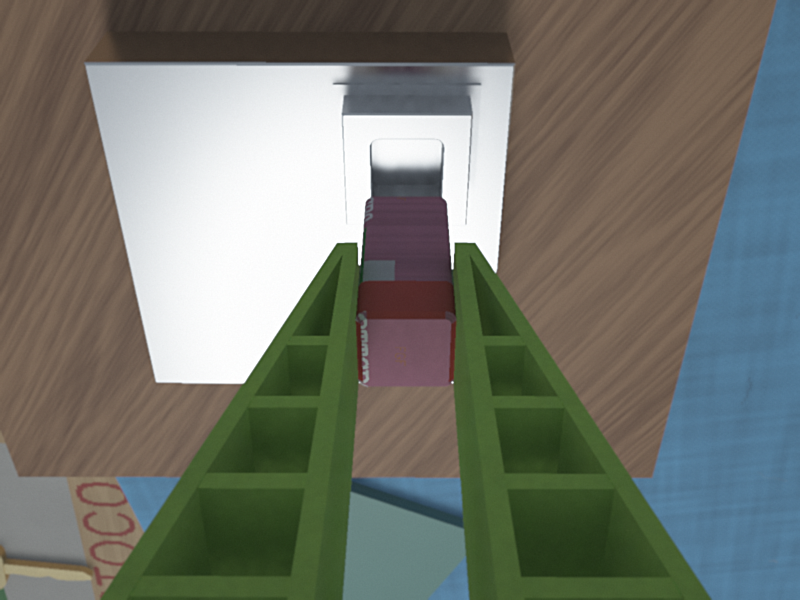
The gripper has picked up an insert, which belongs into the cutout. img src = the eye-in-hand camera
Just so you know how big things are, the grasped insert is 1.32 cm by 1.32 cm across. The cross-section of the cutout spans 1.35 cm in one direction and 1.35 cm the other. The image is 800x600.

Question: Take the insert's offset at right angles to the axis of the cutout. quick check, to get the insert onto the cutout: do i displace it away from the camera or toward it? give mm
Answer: away from the camera, 4 mm

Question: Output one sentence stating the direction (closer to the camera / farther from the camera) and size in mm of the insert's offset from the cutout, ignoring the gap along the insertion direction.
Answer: The insert is 4 mm closer to the camera.

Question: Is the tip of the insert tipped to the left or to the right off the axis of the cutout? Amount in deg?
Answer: 0°

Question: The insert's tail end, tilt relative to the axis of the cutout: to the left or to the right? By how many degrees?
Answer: 0°

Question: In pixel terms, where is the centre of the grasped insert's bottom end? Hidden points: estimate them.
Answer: (406, 229)

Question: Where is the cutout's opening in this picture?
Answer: (406, 172)

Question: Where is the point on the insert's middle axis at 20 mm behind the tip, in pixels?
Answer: (406, 304)

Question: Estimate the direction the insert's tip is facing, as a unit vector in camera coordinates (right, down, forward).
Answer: [0.01, -0.60, 0.80]

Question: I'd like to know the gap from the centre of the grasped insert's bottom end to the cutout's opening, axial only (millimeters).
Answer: 26

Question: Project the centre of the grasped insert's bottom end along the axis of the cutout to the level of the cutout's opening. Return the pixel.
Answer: (405, 153)

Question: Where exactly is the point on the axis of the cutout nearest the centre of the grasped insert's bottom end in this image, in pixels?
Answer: (407, 250)
